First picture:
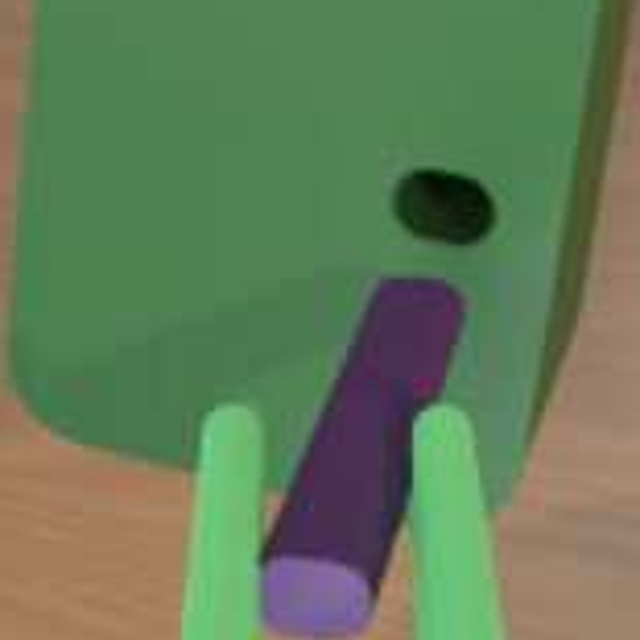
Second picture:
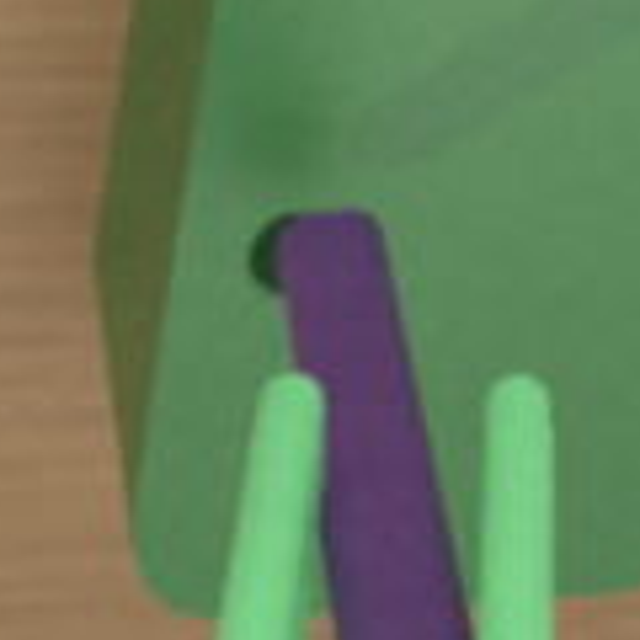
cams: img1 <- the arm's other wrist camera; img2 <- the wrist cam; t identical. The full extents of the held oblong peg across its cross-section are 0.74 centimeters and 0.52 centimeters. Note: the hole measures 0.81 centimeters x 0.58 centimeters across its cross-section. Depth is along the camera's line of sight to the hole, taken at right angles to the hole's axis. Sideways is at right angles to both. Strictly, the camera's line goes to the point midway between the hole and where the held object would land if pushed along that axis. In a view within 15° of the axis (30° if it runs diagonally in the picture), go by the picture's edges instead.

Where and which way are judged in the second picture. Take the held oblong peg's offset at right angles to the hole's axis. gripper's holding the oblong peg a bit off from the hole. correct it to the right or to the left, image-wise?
to the left

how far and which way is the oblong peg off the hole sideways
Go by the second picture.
2 mm right

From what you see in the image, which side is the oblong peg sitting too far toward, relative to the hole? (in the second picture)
The right

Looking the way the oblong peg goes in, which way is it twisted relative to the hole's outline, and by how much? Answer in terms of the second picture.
Counterclockwise, 7.0°

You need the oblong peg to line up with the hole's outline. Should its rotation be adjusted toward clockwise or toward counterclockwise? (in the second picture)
It should be adjusted toward clockwise.

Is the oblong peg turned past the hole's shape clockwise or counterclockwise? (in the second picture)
counterclockwise

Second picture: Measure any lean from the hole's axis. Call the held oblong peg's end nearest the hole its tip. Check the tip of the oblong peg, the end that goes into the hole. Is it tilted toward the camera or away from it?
Away from it

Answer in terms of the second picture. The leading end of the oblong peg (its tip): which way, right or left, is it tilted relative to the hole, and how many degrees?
Right, 3.6°

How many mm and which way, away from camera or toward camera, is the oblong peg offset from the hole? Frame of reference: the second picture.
5 mm toward the camera.

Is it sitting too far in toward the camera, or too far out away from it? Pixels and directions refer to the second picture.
Too far in toward the camera

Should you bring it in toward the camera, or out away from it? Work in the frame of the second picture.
Out away from it
